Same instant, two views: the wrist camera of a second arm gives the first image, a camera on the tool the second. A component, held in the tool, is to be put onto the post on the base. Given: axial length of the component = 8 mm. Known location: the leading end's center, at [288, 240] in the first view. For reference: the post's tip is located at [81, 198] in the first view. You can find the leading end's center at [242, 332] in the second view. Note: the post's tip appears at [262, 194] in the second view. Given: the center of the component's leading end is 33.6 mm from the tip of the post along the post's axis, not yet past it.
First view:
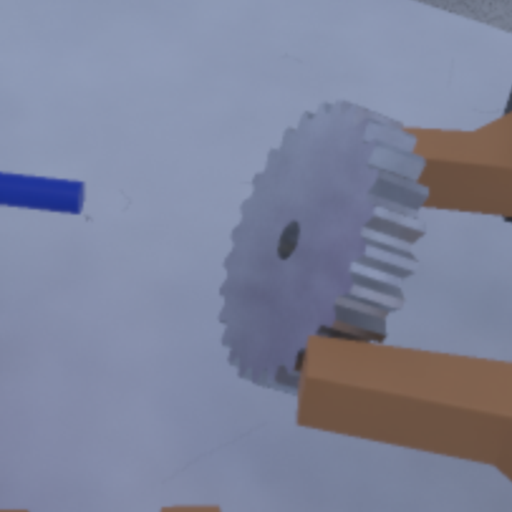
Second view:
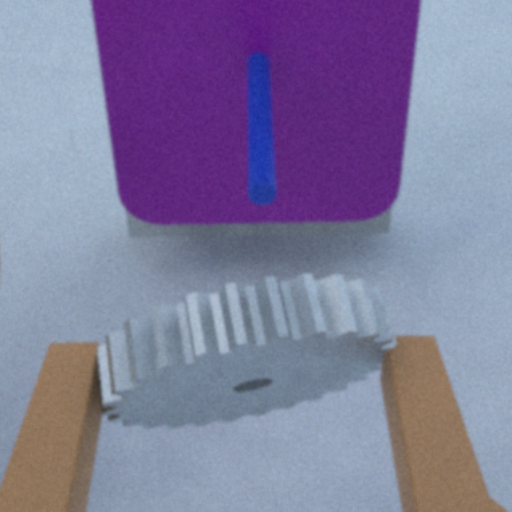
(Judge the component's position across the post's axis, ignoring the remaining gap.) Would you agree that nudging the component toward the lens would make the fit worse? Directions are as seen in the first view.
Yes

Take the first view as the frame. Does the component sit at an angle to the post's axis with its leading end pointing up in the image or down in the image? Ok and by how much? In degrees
10.7° up

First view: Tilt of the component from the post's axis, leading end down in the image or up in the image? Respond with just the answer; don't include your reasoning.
up

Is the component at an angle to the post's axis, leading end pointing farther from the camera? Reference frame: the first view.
no

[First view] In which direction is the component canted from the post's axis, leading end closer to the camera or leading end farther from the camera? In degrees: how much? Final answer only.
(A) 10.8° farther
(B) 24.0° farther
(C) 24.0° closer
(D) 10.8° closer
C
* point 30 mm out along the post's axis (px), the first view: [267, 220]
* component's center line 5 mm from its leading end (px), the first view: [316, 249]
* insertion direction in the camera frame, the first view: [-0.98, -0.12, 0.13]
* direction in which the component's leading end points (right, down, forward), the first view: [-0.92, -0.28, -0.29]
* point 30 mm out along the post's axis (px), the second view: [265, 313]
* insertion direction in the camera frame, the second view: [-0.02, -0.57, 0.82]
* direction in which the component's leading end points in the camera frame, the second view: [-0.20, -0.84, 0.51]
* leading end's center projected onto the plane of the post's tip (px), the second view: [242, 196]
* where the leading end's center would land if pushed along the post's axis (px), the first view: [76, 214]
